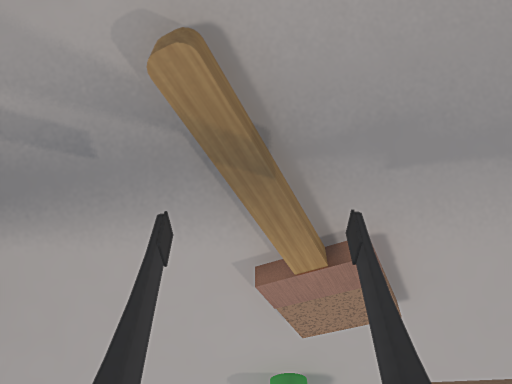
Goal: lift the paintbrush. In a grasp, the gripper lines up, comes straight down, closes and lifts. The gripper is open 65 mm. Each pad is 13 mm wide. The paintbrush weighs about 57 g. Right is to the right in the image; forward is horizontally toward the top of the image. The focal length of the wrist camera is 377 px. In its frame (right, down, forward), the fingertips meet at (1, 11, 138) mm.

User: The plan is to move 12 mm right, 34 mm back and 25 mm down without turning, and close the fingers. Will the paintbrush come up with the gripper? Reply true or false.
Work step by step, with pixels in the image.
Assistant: Open fingertips: (215, 230) and (351, 229)
Their height above the table: 6 mm
Way in: clear.
The fingers overlap it by 6 mm from their tips.
Width at the pads: 25 mm
Once gripped, the pads press on it head-on.
Weight: about 57 g
Center of mass: (309, 260), 27 mm horizontally from the middle of where it's gripped
The pads can hold that.
Answer: true

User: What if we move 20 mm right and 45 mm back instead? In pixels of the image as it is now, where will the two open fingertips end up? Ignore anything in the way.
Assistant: (230, 288) and (375, 287)

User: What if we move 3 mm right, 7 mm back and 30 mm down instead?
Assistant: (191, 180) and (340, 179)

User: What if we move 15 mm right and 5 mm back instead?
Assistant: (212, 232) and (385, 230)

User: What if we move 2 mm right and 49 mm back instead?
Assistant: (192, 293) and (334, 292)

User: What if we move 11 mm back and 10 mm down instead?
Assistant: (178, 222) and (339, 220)

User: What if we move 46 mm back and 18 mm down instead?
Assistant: (191, 256) and (325, 255)

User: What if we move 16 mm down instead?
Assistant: (177, 192) and (340, 190)
